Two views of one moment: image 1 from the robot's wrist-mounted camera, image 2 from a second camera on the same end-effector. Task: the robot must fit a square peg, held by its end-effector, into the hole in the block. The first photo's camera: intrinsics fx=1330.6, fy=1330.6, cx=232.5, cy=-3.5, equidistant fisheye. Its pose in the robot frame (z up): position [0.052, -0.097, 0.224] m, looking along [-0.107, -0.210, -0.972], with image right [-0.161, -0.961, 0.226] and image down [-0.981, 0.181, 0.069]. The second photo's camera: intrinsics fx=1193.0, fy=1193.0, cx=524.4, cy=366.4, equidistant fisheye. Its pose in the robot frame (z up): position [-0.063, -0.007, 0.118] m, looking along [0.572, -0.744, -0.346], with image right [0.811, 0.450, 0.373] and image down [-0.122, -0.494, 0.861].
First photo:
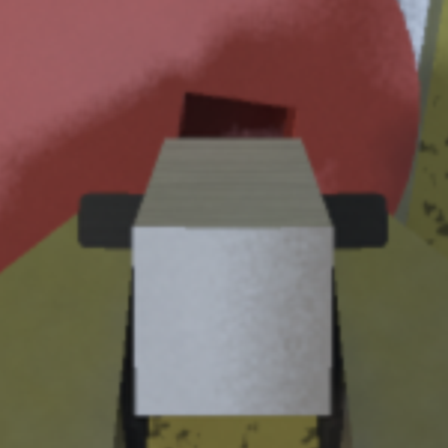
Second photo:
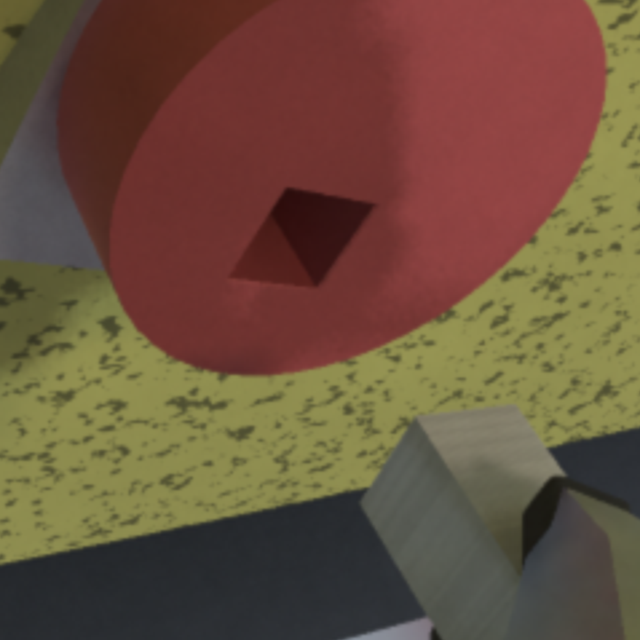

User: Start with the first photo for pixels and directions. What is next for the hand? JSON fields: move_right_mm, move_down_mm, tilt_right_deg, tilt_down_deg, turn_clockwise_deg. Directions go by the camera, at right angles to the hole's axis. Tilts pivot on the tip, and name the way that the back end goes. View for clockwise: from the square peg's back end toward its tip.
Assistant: {"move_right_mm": 0.0, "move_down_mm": 0.1, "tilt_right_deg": 0, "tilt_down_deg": 0, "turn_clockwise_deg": 9}
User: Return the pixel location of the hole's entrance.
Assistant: [232, 155]
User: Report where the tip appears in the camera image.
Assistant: [232, 205]
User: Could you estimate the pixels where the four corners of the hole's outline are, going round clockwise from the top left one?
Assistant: [185, 92], [296, 109], [279, 217], [169, 201]
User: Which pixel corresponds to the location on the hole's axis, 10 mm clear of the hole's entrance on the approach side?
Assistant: [232, 166]
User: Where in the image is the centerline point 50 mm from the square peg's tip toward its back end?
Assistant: [232, 320]
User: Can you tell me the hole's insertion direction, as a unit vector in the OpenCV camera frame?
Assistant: [0.00, -0.04, 1.00]
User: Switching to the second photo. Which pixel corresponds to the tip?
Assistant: [437, 453]
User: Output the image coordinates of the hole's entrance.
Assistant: [303, 242]
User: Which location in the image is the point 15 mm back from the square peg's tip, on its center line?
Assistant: [500, 549]
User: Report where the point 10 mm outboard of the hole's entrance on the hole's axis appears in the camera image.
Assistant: [334, 291]
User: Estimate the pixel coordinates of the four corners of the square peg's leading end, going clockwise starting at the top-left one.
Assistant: [415, 415], [515, 403], [457, 486], [359, 503]
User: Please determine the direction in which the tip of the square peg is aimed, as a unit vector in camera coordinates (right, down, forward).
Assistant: [-0.52, -0.72, 0.46]
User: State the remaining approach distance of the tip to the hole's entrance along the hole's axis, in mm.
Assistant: 38.6 mm
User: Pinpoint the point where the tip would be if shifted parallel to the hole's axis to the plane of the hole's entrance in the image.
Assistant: [303, 242]
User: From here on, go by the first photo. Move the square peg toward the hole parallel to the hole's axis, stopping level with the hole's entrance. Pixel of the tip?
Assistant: [232, 155]
